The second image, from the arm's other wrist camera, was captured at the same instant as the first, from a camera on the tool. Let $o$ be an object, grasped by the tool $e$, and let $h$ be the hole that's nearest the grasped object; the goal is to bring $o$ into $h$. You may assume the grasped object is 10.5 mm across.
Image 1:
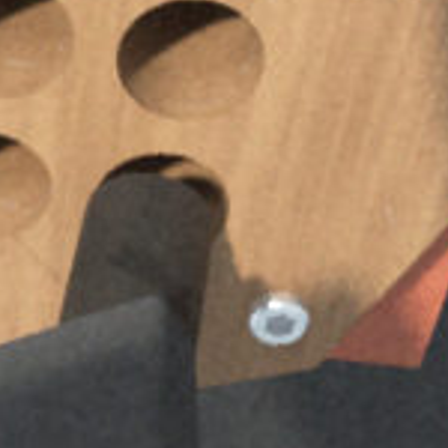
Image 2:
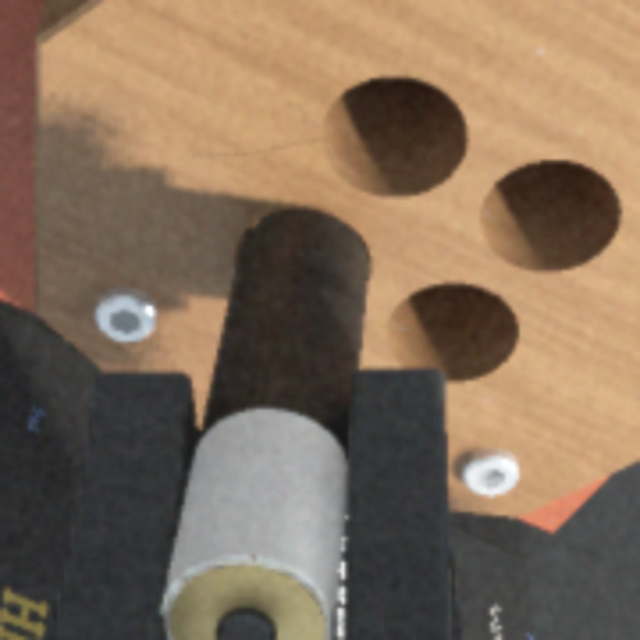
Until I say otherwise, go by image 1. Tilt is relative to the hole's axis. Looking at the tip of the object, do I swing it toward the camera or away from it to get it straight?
Away
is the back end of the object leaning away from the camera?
yes
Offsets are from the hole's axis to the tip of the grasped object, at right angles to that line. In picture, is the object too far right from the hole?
No
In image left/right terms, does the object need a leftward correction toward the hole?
No
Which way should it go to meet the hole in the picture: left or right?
Right
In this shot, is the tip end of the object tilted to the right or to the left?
It's tilted to the right.
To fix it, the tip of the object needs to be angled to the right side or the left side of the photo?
It needs to be angled to the left side.
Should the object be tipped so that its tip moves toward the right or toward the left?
Its tip should move toward the left.
